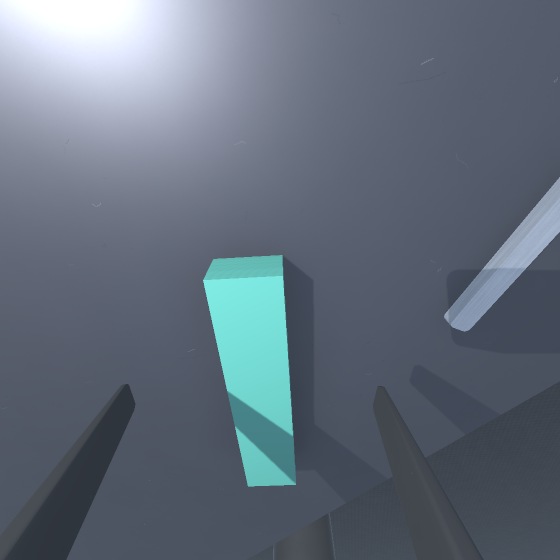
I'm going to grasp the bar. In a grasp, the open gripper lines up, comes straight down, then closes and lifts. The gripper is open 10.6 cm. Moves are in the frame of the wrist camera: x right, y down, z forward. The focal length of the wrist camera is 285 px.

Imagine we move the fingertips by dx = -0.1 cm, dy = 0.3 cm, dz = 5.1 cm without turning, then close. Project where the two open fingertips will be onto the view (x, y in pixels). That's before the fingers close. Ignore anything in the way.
(173, 366) and (345, 367)

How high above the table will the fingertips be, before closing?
0.9 cm

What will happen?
It's held firmly, and lifts cleanly.

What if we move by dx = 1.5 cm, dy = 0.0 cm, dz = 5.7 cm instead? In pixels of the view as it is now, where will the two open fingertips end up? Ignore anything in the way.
(201, 358) and (368, 359)

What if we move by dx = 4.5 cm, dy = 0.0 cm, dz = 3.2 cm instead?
(244, 371) and (437, 372)
